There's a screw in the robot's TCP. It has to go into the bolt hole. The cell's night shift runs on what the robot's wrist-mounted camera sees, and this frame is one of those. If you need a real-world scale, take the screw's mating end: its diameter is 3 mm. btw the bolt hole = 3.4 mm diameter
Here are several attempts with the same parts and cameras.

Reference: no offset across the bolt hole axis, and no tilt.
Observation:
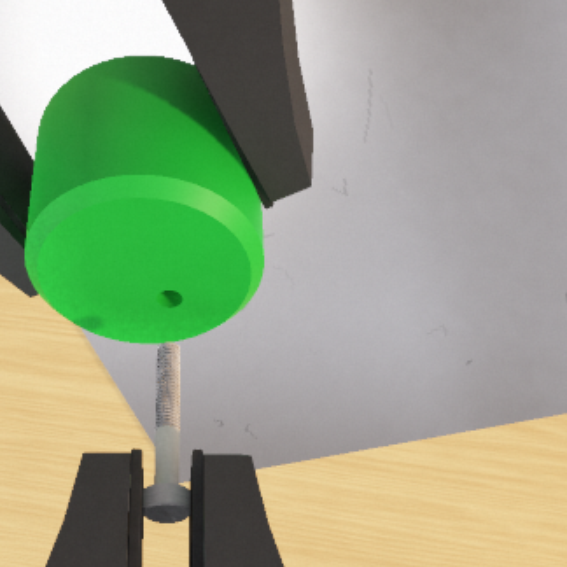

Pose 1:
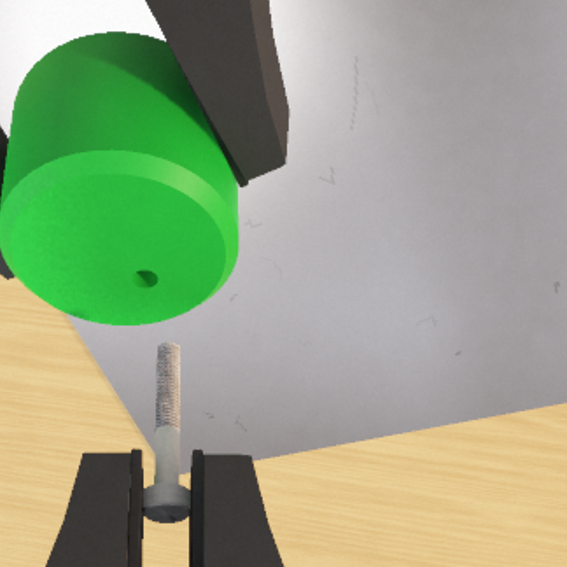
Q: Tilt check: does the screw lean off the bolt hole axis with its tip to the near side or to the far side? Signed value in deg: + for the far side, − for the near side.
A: 0.0

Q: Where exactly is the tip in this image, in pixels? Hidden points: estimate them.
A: [168, 348]

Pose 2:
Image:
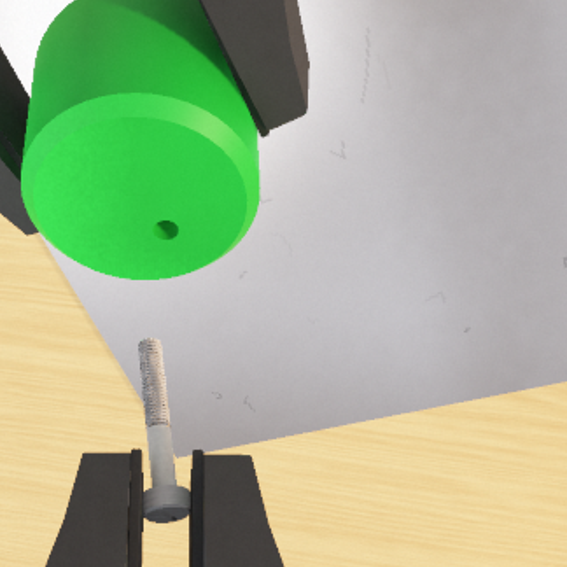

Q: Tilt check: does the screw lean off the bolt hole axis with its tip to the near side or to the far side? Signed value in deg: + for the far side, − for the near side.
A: -3.4

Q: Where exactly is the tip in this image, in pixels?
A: [149, 344]
